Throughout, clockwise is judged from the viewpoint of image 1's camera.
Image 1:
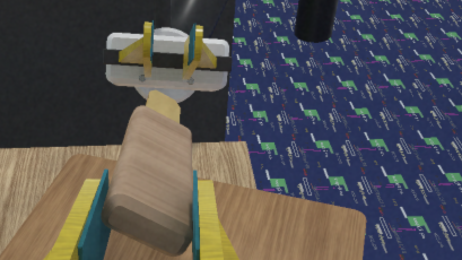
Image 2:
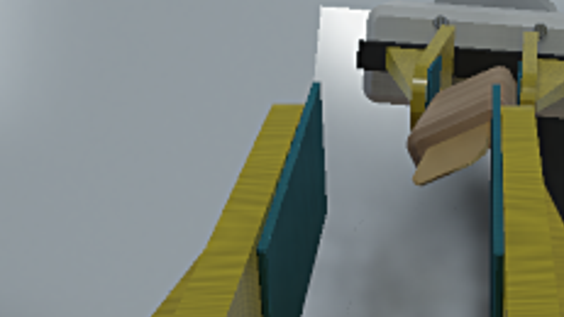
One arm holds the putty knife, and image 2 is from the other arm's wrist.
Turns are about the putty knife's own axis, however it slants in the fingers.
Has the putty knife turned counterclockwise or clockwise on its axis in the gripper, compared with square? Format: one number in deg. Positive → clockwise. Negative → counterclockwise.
28
